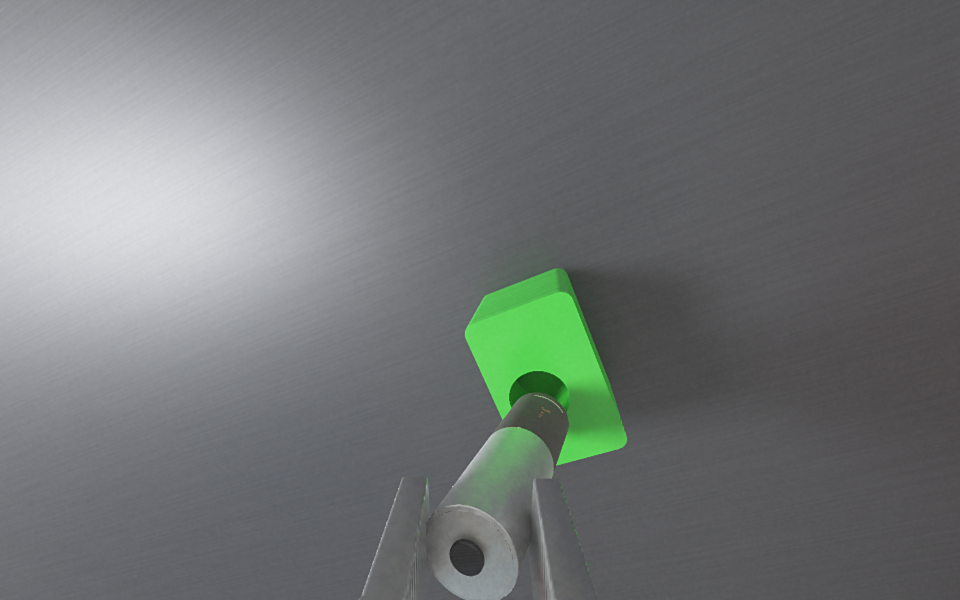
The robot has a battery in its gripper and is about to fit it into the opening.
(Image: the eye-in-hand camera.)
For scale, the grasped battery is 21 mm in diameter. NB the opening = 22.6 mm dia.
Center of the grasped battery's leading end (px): x=539, y=420
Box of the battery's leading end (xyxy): [511, 392, 568, 448]
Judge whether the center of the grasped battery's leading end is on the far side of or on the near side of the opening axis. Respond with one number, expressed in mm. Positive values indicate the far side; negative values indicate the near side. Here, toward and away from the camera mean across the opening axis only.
+4
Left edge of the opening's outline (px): x=508, y=396
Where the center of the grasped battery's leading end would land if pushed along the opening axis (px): x=539, y=409
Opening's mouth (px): x=539, y=398
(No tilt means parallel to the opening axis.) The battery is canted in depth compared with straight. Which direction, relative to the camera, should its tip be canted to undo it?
Toward the camera
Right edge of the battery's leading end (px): x=569, y=425
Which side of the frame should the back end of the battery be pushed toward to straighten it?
Right
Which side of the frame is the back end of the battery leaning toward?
Left
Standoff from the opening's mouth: 8 mm
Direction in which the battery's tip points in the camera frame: [0.34, -0.12, 0.93]
